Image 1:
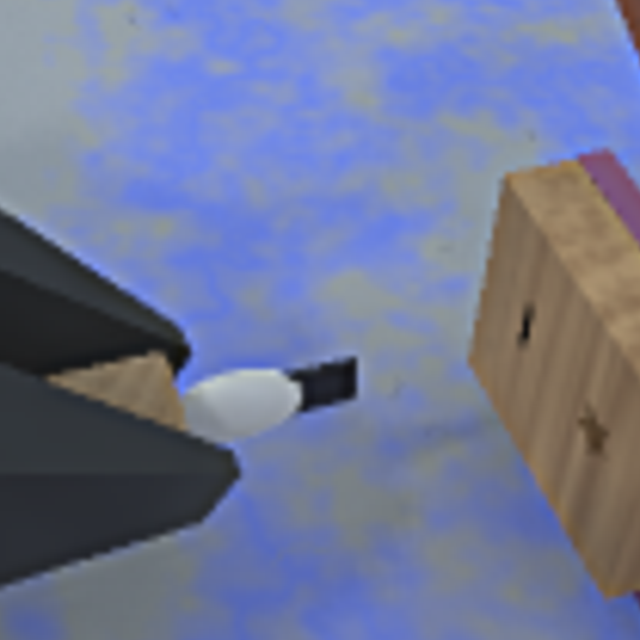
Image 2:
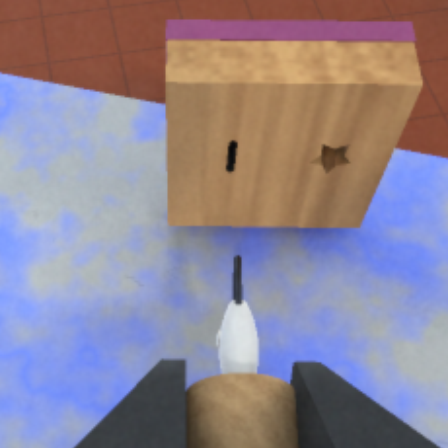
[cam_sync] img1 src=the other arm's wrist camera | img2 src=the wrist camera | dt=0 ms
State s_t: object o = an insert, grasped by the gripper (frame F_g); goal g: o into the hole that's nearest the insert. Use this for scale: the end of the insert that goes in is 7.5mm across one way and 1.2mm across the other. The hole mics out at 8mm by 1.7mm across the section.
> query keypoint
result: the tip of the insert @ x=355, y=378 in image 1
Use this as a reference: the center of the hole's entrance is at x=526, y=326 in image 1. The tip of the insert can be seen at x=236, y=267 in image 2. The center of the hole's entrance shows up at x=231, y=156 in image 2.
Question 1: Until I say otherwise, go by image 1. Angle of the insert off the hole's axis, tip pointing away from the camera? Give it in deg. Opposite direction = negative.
0
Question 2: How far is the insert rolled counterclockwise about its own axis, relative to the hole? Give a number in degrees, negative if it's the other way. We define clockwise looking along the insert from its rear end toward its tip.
3
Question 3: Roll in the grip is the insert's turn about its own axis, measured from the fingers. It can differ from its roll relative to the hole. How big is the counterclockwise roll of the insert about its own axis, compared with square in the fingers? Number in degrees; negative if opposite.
3
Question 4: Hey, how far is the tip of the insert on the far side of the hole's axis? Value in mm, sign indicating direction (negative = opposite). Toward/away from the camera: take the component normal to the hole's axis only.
0.9
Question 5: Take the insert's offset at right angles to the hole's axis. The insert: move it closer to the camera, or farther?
Closer
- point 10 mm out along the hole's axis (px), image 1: x=456, y=342
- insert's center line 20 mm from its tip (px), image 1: x=205, y=413
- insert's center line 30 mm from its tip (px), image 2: x=240, y=429
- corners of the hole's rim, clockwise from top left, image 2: x=228, y=140, x=238, y=140, x=234, y=172, x=225, y=172
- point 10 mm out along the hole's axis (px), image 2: x=232, y=198
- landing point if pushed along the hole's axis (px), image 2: x=234, y=163
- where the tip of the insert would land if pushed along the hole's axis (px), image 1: x=526, y=338
